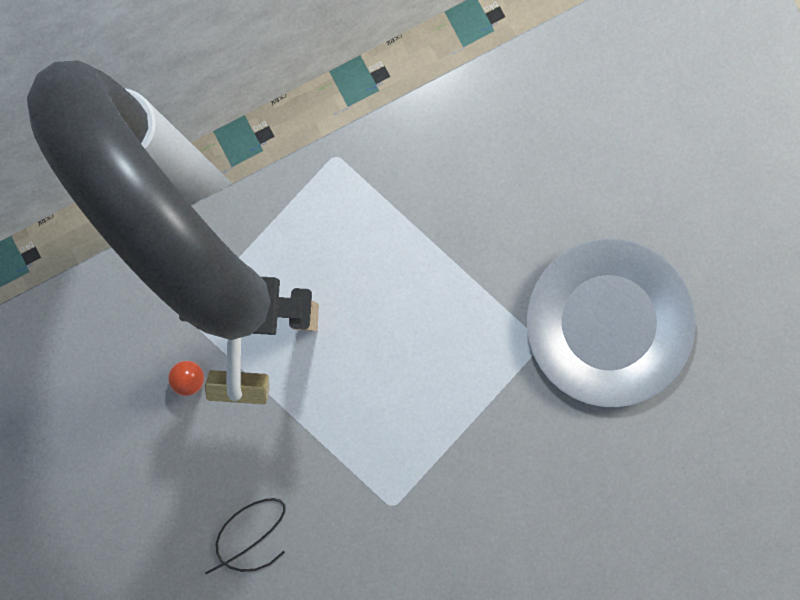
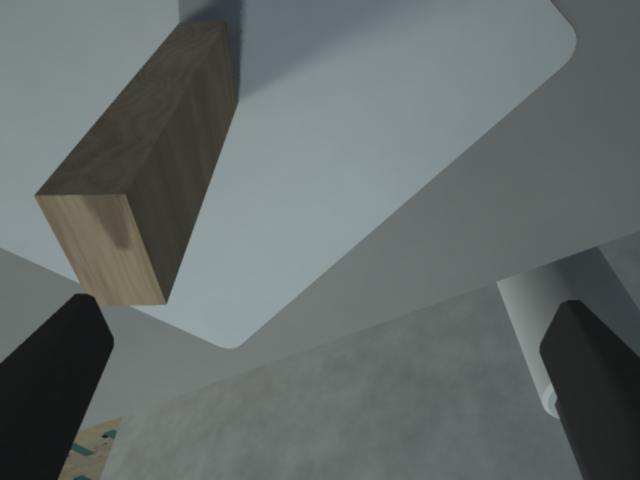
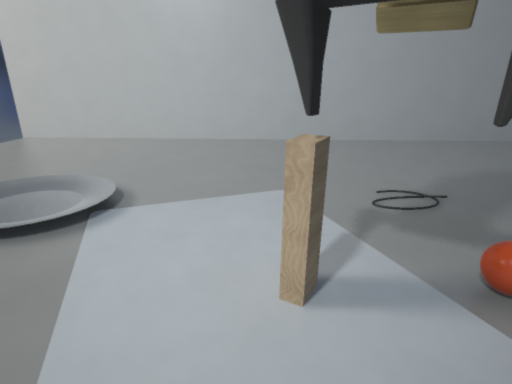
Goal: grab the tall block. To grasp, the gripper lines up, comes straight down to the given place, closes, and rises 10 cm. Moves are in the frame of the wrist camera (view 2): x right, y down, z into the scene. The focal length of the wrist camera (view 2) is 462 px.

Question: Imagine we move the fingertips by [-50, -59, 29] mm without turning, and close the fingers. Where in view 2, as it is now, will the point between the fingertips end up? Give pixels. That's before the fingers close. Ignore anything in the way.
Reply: [141, 85]

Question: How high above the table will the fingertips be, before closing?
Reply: 77 mm

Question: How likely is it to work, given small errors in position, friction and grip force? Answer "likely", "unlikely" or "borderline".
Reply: likely

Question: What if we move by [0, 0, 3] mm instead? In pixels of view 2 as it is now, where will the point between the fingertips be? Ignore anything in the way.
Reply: [325, 318]

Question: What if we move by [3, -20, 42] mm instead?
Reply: [335, 228]

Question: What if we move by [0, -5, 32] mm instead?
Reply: [324, 284]

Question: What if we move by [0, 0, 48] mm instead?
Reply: [323, 294]

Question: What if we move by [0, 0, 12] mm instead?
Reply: [325, 312]

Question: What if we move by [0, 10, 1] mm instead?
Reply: [325, 370]

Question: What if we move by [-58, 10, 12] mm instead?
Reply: [78, 354]
